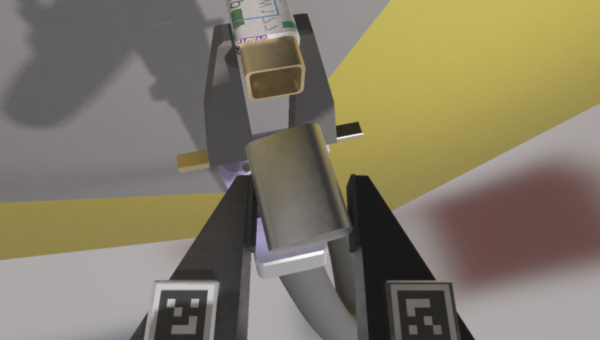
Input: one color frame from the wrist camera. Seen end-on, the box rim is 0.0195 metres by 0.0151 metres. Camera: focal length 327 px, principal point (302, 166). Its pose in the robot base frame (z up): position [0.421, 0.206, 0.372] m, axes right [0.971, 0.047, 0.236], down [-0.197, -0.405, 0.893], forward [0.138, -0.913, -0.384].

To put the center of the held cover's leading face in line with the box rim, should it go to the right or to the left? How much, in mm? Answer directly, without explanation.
right, 1.8 mm
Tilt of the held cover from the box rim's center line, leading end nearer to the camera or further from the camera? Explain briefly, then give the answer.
Leading end at (285, 144)
30 mm back along its center line: (310, 231)
If it were straight, that would be at (307, 231)
The difference has a component of 1.1 px further from the camera
At about 0.7 px/mm, that's 1.1 / 0.7 = 1.6 mm
Its rear end leans asin(1.6 / 30) = 3° that way, so its leading end points nearer to the camera
Answer: nearer
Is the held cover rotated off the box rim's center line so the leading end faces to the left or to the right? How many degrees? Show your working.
Leading end at (285, 144)
30 mm back along its center line: (310, 231)
If it were straight, that would be at (307, 231)
The difference has a component of 2.4 px to the right
At about 3.35 px/mm, that's 2.4 / 3.35 = 0.7 mm
Its rear end leans asin(0.7 / 30) = 1° that way, so its leading end points to the left
Answer: left, 1°
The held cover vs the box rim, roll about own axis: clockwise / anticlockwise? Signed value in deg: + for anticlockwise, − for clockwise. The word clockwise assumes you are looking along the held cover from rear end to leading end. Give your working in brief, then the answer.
Across its leading end, its midline runs from (250, 155) to (321, 132)
Matched to the box rim, that would run from (249, 152) to (321, 136)
So it's rolled about 13° anticlockwise
Answer: +13
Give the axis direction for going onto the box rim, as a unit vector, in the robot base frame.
[0.00, -0.01, -1.00]
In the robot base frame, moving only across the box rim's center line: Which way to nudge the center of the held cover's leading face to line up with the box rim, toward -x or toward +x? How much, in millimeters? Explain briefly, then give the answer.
Move to the right ≈ 1.8 mm, along [0.99, 0.12, 0.00]
Move further from the camera ≈ -7.6 mm, along [0.12, -0.99, 0.01]
x: 1.8 × 0.99 + -7.6 × 0.12 = 0.9 mm
Answer: +x, 0.9 mm
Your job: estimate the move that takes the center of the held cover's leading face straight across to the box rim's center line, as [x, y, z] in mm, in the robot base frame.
[0.8, 7.7, -0.1]
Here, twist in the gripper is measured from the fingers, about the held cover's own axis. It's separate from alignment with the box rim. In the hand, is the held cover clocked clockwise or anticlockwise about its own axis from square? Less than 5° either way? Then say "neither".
anticlockwise
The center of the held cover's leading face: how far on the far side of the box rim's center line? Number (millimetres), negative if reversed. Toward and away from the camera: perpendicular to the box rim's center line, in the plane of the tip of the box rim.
+7.6
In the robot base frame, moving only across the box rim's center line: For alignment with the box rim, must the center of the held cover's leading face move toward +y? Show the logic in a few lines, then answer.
Move to the right ≈ 1.8 mm, along [0.99, 0.12, 0.00]
Move further from the camera ≈ -7.6 mm, along [0.12, -0.99, 0.01]
y: 1.8 × 0.12 + -7.6 × -0.99 = 7.7 mm
Answer: yes
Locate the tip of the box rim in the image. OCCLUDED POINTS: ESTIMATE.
(276, 83)
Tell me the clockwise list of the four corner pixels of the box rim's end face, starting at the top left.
(244, 72), (305, 63), (303, 92), (249, 101)
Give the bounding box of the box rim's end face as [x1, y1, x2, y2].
[244, 63, 305, 101]
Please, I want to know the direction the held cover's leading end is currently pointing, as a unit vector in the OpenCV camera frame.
[-0.26, -0.90, 0.34]
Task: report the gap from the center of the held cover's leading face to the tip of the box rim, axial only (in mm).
18.9 mm
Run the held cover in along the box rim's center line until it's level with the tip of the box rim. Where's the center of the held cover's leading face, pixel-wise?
(274, 97)
